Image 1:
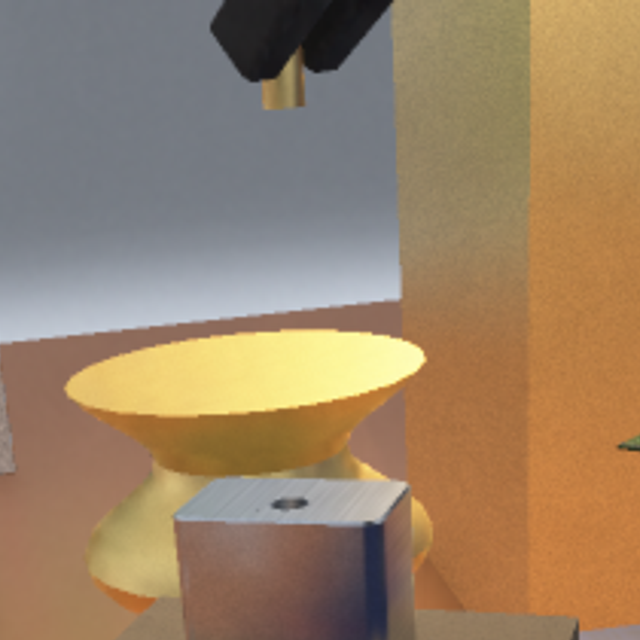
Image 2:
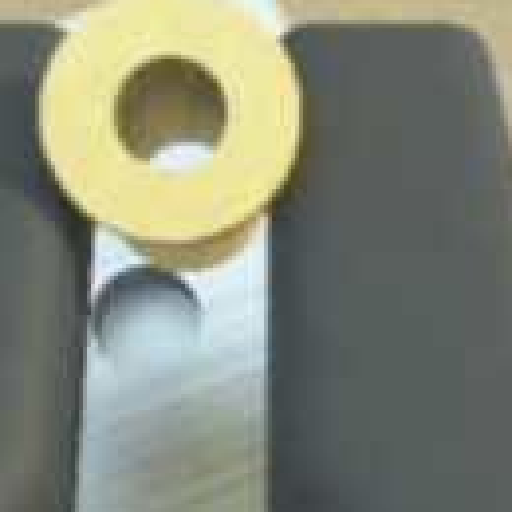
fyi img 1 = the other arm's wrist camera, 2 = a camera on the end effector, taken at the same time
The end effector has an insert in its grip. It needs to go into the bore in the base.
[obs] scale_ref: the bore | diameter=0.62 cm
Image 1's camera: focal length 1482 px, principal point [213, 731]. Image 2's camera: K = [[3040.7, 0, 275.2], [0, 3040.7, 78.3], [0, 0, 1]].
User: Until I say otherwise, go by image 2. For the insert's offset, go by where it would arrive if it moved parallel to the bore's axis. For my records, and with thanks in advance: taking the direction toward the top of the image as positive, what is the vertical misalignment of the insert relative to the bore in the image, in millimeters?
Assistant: -1 mm
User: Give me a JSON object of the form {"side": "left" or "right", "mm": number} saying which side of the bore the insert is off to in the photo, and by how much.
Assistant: {"side": "right", "mm": 4}
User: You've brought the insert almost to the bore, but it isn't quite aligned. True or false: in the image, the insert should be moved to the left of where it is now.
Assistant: True
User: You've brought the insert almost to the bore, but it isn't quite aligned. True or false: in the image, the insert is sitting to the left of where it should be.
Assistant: False
